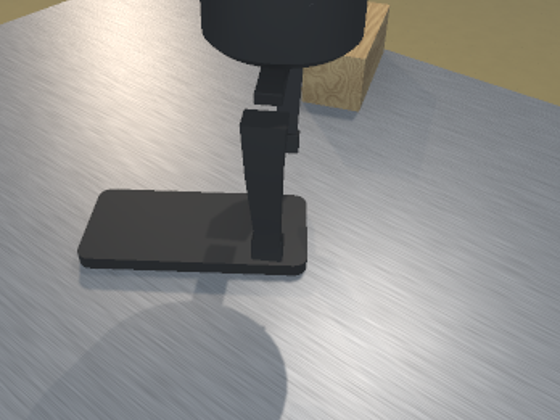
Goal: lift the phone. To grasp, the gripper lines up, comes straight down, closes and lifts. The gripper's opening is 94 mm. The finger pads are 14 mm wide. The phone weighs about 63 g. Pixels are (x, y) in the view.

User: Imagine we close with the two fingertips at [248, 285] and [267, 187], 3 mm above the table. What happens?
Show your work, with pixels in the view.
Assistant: Way in: clear.
The fingers overlap it by 5 mm from their tips.
Width at the pads: 68 mm
Once gripped, the pads press on it about 5° from head-on.
Weight: about 63 g
Center of mass: [197, 229], 40 mm horizontally from the middle of where it's gripped
The pads can hold that.
Answer: It's held firmly, and lifts cleanly.
